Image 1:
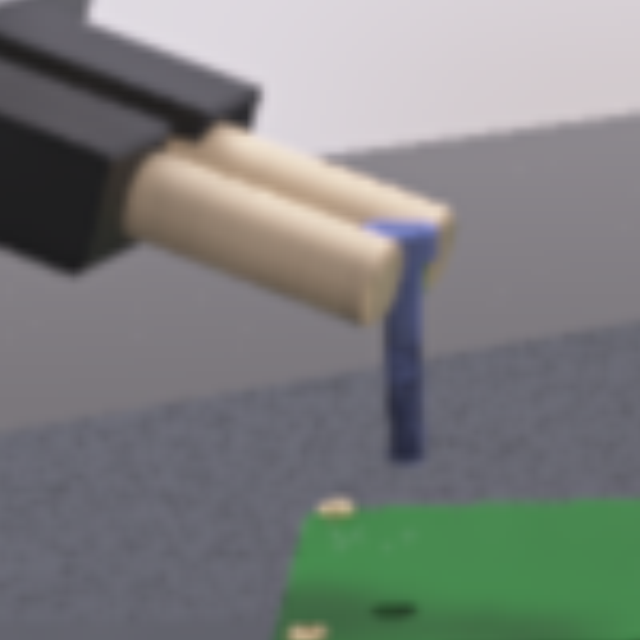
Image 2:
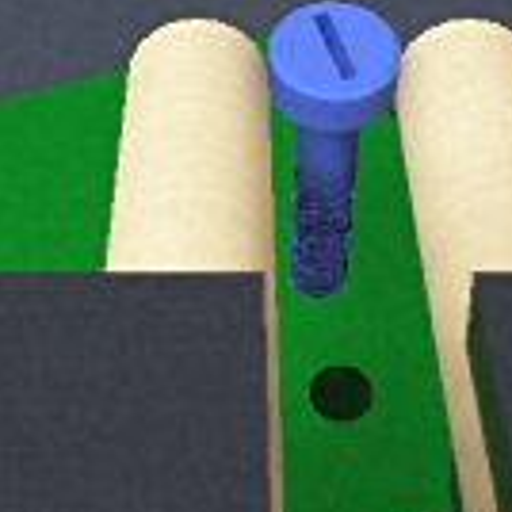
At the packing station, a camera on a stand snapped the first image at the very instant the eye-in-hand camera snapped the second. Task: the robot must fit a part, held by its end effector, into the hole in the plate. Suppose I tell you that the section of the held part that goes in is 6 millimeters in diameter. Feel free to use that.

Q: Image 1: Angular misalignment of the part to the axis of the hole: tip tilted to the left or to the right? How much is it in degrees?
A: left, 1 degree
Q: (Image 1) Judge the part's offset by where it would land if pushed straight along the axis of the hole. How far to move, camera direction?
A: 2 mm toward the camera.
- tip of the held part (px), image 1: (406, 460)
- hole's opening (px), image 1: (395, 610)
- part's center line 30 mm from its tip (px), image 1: (400, 263)
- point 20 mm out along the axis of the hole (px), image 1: (388, 481)
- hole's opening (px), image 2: (341, 393)
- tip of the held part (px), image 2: (317, 276)
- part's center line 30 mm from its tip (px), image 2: (331, 88)
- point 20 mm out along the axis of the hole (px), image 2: (348, 303)
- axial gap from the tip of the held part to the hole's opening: 0.022 m
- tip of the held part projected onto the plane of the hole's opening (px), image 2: (312, 379)
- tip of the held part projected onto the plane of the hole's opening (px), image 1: (413, 605)
